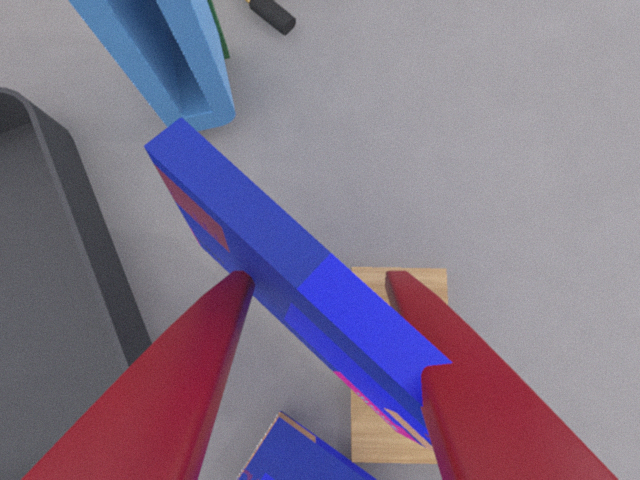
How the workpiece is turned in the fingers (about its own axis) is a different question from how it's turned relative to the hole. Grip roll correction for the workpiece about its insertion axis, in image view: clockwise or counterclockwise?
counterclockwise
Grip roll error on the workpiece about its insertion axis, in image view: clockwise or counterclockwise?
clockwise
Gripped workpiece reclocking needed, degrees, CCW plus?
+11°
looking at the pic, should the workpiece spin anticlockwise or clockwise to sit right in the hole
anticlockwise
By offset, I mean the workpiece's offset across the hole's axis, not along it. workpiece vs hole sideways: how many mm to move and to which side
1.1 mm, left
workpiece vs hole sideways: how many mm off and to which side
1.1 mm, right
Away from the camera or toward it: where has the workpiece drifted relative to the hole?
Away from it
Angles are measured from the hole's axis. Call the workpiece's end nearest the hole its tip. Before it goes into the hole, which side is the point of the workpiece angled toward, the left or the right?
It's angled toward the left.
